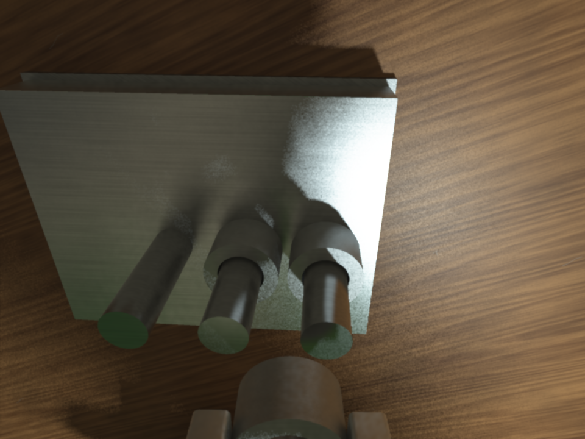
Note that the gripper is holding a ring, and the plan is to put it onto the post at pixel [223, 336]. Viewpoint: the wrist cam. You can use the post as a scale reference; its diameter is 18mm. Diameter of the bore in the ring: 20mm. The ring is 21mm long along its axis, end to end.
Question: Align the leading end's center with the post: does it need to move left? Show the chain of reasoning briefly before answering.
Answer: Leading end at (289, 394), post at (223, 336)
Gap along the axis ≈ 17.4 mm
Pushed straight on, it lands at (293, 351)
Its miss has a component of 71.4 px right
Scale that way ≈ 2.85 px/mm
Offset = 71.4 / 2.85 = 25.1 mm
Answer: Yes

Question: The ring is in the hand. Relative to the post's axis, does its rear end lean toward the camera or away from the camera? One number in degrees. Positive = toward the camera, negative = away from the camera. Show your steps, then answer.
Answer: Leading end at (289, 394)
10 mm back along its center line: (289, 422)
If it were straight, that would be at (287, 424)
The difference has a component of 1.8 px toward the camera
At about 2.11 px/mm, that's 1.8 / 2.11 = 0.9 mm
Its rear end leans asin(0.9 / 10) = 5° that way, so its leading end points away from the camera
Answer: 5

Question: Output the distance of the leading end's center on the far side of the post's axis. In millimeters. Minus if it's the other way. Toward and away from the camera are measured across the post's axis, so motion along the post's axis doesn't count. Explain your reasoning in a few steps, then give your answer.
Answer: Leading end at (289, 394), post at (223, 336)
Gap along the axis ≈ 17.4 mm
Pushed straight on, it lands at (293, 351)
Its miss has a component of 3.0 px away from the camera
Scale that way ≈ 2.01 px/mm
Offset = 3.0 / 2.01 = 1.5 mm
Answer: 1.5
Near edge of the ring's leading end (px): (298, 356)
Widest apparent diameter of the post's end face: 51 px
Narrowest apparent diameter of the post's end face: 36 px
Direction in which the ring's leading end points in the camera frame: [0.00, -0.42, 0.91]
